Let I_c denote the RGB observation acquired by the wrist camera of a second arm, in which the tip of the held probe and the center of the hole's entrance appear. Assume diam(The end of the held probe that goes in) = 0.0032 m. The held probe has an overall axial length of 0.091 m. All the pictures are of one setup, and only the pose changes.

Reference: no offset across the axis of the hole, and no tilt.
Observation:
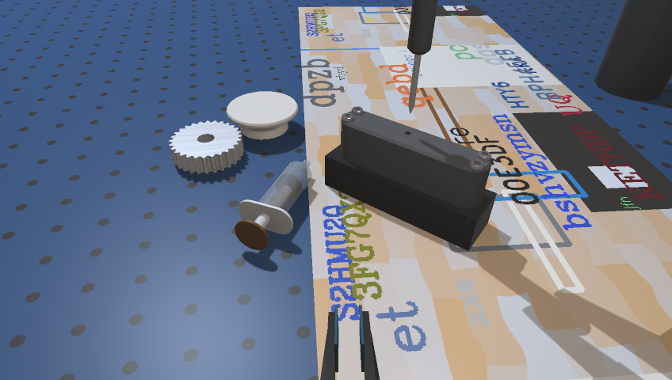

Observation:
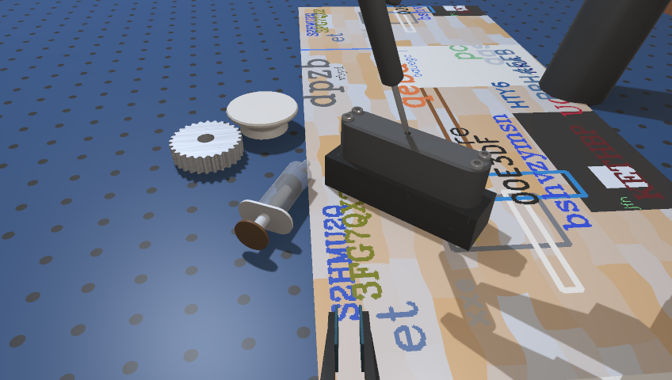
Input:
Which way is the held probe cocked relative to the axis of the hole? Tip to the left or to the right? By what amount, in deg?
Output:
17.6° right
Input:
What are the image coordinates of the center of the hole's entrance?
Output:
x=407, y=133

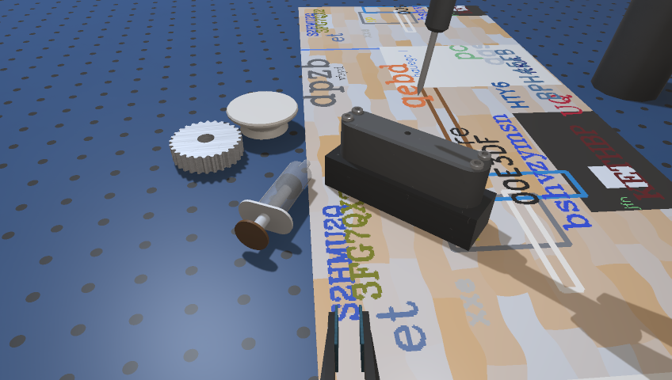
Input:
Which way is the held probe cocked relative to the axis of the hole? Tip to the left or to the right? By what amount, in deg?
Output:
6.5° left
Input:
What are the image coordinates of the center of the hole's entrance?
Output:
x=407, y=133

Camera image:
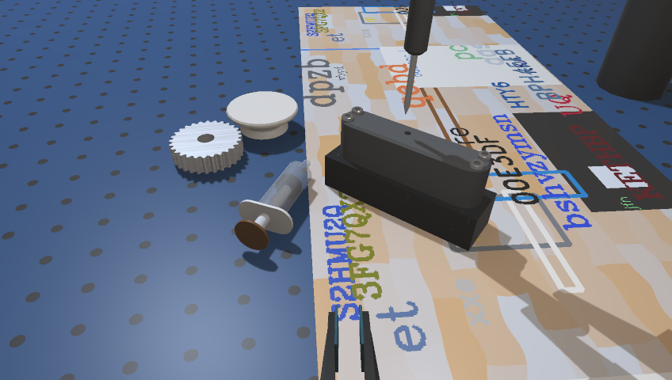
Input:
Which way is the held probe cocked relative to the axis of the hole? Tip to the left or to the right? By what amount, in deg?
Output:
1.2° left
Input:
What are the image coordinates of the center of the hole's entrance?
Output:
x=407, y=133

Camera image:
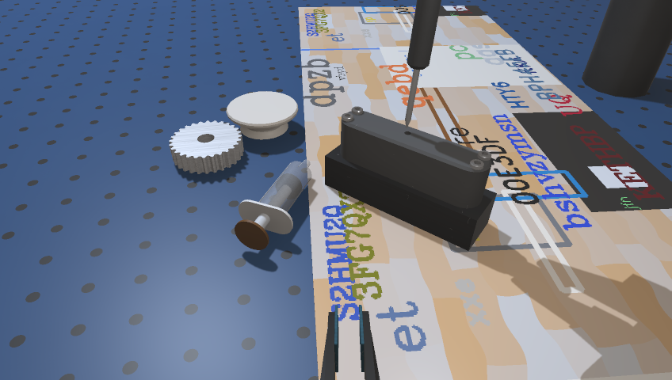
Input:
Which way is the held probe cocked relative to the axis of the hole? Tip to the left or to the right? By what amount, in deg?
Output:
2.5° left
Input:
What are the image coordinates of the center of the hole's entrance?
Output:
x=407, y=133

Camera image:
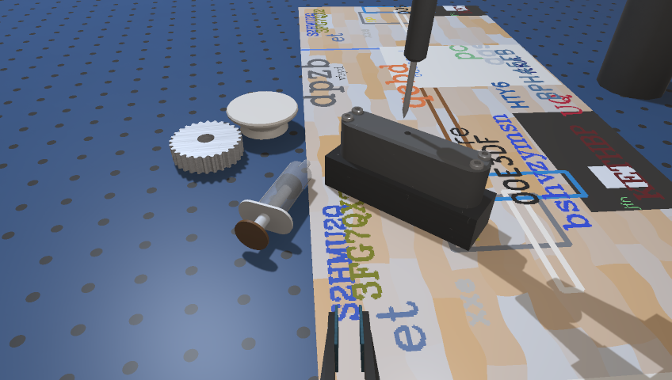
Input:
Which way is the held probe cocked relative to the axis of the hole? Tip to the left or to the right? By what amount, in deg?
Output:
2.7° left
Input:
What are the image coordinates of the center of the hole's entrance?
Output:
x=407, y=133
